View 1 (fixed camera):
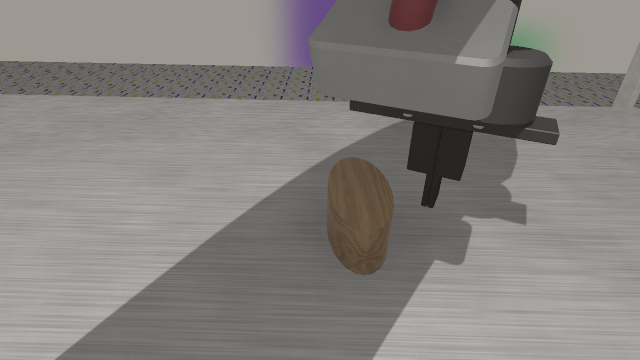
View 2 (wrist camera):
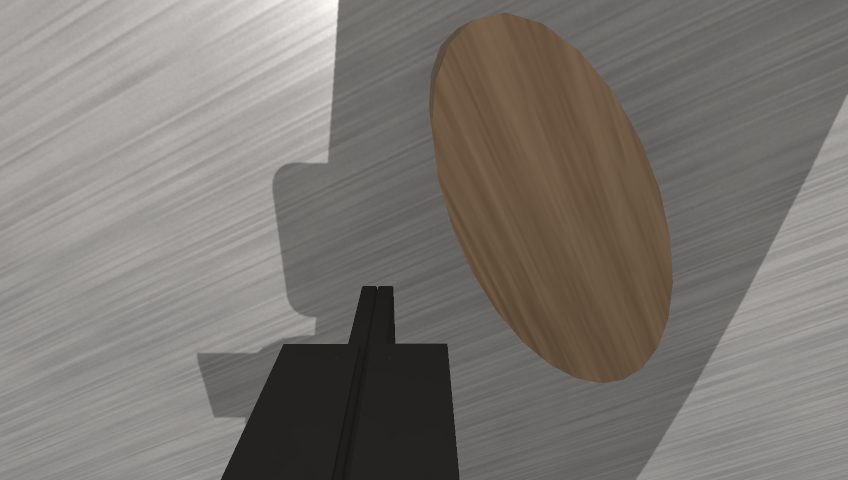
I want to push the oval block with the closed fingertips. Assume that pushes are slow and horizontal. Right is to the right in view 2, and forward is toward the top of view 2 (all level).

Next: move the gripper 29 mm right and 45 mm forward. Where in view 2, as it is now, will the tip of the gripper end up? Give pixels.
[518, 121]

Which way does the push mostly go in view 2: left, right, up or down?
up

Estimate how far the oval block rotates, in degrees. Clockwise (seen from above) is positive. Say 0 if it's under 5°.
37

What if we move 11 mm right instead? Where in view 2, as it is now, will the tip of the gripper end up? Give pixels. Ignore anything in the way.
[426, 315]

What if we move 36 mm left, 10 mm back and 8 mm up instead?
[220, 370]
